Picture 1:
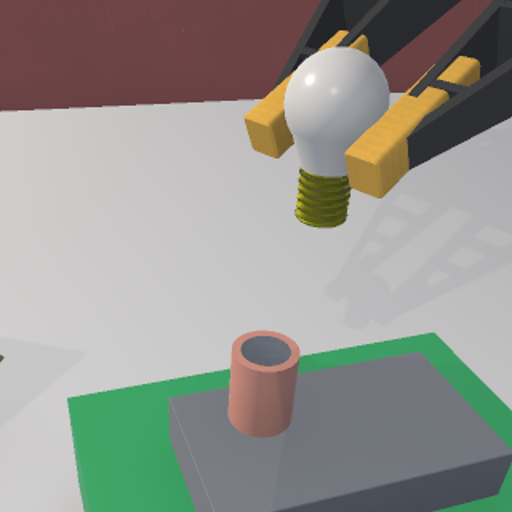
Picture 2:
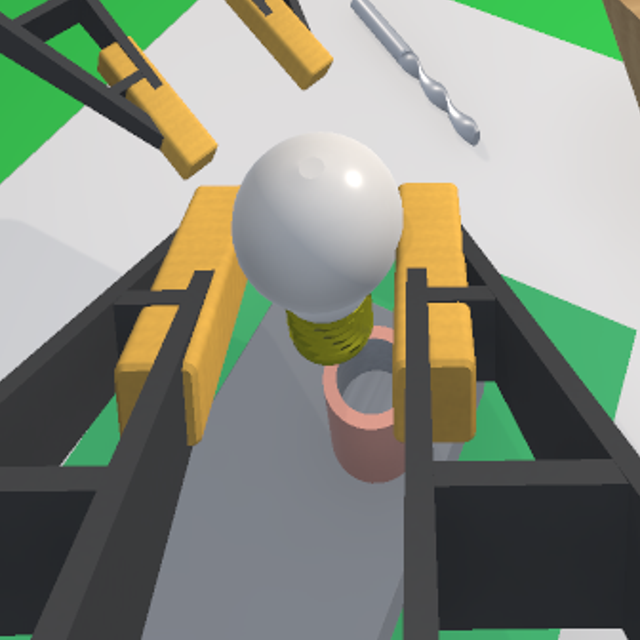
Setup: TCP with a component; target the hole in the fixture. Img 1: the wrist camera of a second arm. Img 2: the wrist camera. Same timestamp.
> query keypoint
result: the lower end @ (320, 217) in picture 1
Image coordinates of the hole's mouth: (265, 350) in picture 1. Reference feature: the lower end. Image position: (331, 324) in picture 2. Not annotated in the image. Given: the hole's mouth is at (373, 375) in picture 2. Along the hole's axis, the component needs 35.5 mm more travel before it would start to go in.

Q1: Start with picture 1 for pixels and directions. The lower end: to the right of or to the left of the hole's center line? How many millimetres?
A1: 9.2 mm right
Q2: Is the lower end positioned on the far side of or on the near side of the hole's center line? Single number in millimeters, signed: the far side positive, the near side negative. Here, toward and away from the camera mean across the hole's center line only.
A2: 4.9
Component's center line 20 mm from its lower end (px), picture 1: (332, 129)
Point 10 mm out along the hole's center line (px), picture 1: (269, 317)
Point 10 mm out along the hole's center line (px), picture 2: (370, 346)
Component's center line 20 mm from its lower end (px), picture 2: (321, 244)
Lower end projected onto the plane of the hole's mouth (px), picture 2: (345, 435)
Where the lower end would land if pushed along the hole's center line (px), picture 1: (303, 343)
